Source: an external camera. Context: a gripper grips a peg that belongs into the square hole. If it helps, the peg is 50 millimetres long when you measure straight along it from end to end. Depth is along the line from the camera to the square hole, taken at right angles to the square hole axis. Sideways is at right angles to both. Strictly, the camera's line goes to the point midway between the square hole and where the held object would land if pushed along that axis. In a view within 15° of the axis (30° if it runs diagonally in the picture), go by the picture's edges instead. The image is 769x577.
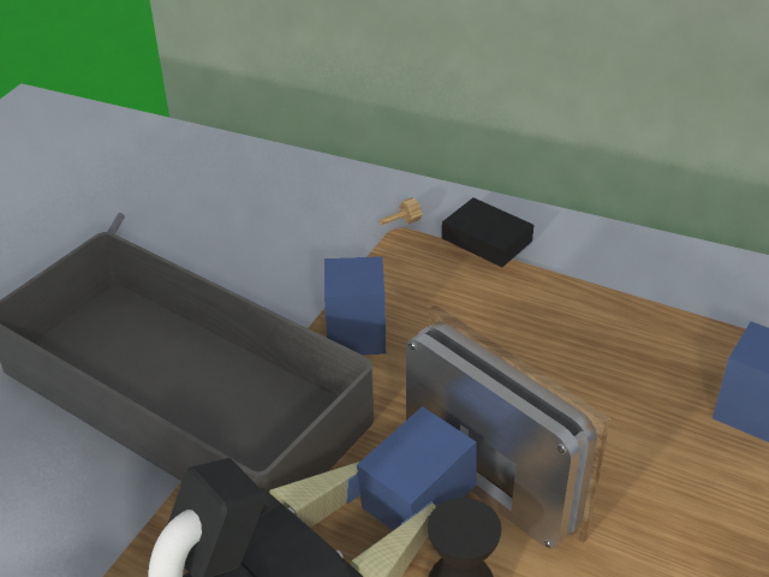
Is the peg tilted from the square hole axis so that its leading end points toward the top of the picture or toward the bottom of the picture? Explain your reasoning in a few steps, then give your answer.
Leading end at (449, 445)
50 mm back along its center line: (385, 505)
If it were straight, that would be at (381, 499)
The difference has a component of 7.4 px toward the bottom of the picture
At about 2.01 px/mm, that's 7.4 / 2.01 = 3.7 mm
Its tail end leans asin(3.7 / 50) = 4° that way, so its leading end points toward the top of the picture
So: up
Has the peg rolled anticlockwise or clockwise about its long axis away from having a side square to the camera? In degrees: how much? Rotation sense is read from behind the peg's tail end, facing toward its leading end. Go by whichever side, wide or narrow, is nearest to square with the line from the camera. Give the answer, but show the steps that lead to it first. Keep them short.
Across its leading end, its midline runs from (423, 428) to (476, 464)
Square to the camera, that would run from (425, 420) to (473, 471)
So it's rolled about 28° anticlockwise
So: anticlockwise, 28°
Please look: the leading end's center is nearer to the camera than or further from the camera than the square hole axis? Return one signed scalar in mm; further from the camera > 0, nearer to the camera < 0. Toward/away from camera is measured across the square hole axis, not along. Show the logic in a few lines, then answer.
Leading end at (449, 445), square hole at (486, 467)
Gap along the axis ≈ 7.3 mm
Pushed straight in, it lands at (458, 438)
Its miss has a component of 3.1 px further from the camera
Scale that way ≈ 0.95 px/mm
Offset = 3.1 / 0.95 = 3.3 mm
So: 3.3
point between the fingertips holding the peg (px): (404, 491)
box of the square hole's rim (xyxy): [458, 424, 516, 511]
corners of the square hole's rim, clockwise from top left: (460, 424), (516, 464), (511, 511), (458, 471)
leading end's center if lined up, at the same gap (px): (476, 475)
